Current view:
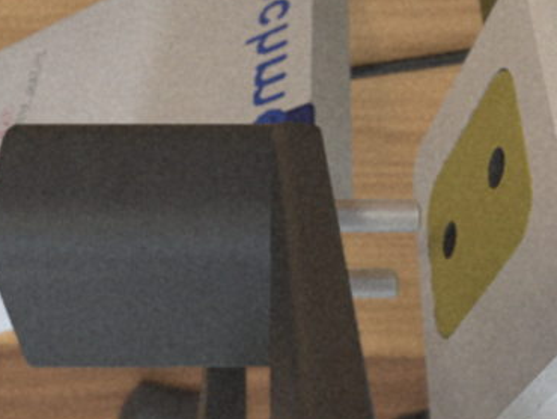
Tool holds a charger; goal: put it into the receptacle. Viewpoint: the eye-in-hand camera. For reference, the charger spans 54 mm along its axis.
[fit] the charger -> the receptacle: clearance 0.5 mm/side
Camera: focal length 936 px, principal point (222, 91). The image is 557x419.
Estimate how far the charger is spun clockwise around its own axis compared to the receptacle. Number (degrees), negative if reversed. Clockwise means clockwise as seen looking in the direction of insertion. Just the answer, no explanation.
3.1
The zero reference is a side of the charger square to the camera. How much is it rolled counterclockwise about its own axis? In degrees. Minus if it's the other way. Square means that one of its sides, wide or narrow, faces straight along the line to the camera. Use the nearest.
29.3
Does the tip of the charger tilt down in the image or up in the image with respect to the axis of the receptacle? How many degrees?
Up, 9.4 degrees
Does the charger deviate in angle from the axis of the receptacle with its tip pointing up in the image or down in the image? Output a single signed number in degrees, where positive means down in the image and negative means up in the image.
-9.4
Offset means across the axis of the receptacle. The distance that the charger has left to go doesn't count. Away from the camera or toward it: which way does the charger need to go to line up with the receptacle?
away
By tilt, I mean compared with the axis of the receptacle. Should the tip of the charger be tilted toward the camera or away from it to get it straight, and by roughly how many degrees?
Away from the camera, 4.8°
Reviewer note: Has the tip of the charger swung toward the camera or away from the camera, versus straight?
The tip has swung 4.8° toward the camera.
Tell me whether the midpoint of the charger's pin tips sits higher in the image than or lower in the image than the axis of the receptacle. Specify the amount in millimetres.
Lower, 8.0 mm
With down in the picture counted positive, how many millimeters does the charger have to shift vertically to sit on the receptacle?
-8.0 mm
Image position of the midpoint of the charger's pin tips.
(407, 251)
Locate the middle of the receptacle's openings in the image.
(471, 205)
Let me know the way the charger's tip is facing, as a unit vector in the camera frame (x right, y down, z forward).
[1.00, 0.00, 0.01]
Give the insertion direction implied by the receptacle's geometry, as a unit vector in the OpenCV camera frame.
[0.98, 0.17, 0.08]
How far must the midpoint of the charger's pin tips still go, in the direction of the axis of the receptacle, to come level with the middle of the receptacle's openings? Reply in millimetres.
10.9 mm
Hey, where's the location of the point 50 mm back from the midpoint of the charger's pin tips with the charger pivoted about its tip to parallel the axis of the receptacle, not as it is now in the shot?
(54, 193)
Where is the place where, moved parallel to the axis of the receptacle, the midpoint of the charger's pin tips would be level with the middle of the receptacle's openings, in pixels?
(481, 263)
